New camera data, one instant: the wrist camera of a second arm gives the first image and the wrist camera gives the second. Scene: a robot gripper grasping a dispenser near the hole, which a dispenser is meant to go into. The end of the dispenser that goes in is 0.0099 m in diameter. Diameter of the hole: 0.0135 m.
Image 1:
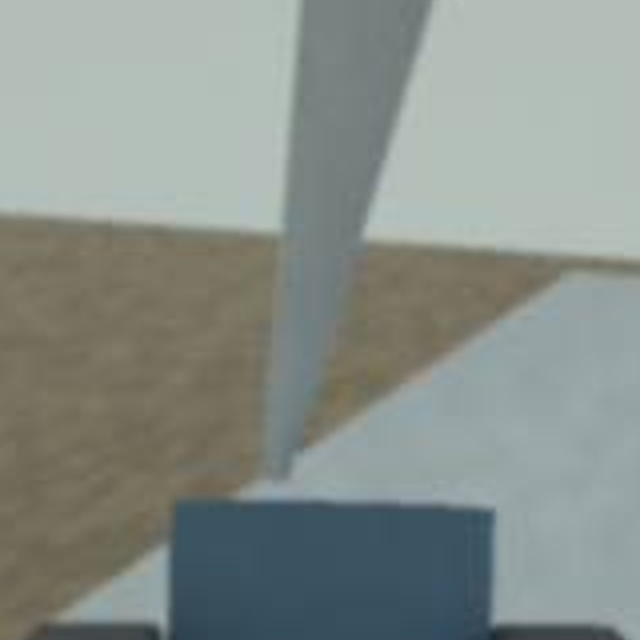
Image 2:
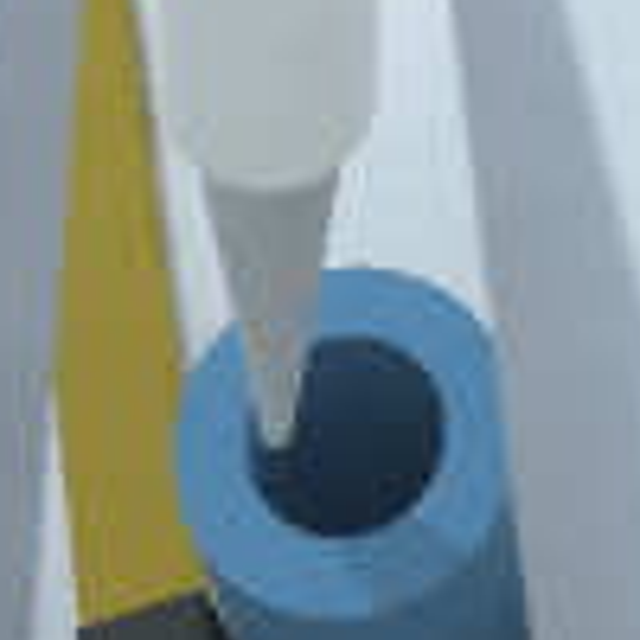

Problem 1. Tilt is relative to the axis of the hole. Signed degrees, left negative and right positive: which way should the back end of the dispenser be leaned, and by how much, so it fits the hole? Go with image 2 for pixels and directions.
-9°
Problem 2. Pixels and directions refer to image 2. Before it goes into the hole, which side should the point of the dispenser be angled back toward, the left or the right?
It should be angled back toward the right.
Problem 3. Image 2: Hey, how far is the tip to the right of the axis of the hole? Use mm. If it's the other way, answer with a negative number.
-4.2
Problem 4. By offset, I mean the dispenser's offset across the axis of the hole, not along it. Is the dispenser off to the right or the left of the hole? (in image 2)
It's off to the left.
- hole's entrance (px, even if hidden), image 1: [332, 506]
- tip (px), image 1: [273, 480]
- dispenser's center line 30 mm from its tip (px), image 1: [354, 58]
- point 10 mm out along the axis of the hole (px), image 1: [336, 364]
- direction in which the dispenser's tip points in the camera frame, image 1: [-0.19, 0.98, 0.10]
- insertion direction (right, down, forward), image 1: [-0.02, 1.00, 0.08]
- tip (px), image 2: [276, 432]
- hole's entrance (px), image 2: [345, 433]
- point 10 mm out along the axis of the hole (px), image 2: [319, 355]
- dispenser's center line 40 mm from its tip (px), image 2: [267, 68]
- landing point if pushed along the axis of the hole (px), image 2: [281, 445]
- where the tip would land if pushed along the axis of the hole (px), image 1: [273, 504]
